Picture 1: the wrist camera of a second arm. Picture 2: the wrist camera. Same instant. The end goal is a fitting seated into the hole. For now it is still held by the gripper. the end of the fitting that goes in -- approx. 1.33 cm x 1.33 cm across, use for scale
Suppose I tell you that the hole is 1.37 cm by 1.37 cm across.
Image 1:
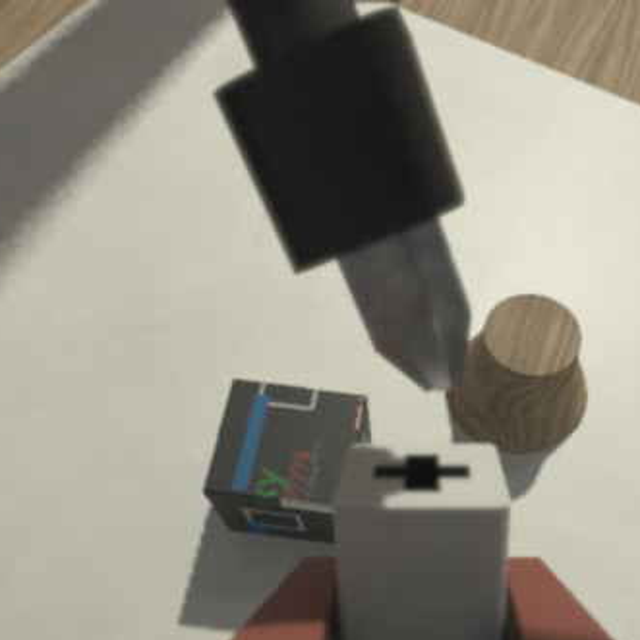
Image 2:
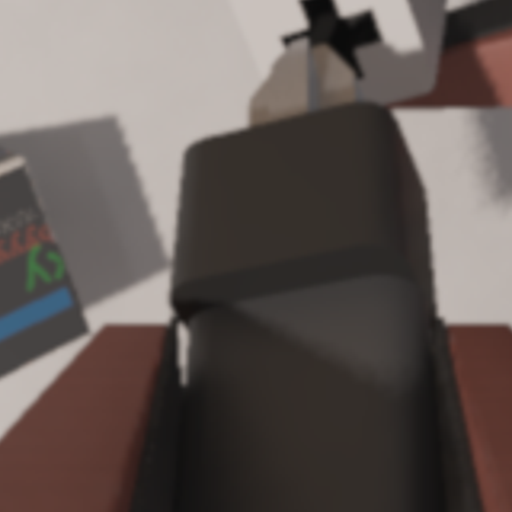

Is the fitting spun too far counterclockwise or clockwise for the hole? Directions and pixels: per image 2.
Clockwise
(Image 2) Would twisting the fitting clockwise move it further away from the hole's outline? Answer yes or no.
Yes
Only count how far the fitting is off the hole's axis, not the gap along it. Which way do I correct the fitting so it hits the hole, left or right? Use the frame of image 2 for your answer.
right
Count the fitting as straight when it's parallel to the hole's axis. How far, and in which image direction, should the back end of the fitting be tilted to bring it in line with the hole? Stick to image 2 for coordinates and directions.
15° to the left
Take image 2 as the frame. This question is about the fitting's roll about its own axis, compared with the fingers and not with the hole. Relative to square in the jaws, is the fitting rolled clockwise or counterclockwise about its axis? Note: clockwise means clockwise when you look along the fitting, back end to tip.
Counterclockwise
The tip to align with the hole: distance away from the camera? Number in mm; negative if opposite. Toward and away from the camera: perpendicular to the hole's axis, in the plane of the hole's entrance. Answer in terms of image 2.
2.3
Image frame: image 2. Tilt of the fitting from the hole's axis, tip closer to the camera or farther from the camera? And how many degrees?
Closer, 15°
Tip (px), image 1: (445, 384)
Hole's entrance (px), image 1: (421, 471)
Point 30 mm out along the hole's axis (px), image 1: (421, 250)
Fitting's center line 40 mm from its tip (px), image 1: (320, 62)
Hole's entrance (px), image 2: (331, 38)
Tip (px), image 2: (307, 55)
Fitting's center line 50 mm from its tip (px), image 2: (306, 406)
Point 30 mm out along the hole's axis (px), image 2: (292, 137)
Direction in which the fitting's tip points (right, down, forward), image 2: [0.00, -0.75, 0.66]
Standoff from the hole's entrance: 12.8 mm
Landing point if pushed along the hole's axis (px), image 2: (322, 18)
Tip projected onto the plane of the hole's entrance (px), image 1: (443, 471)
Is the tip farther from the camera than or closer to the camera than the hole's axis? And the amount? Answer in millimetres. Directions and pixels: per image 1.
Farther, 0.2 mm
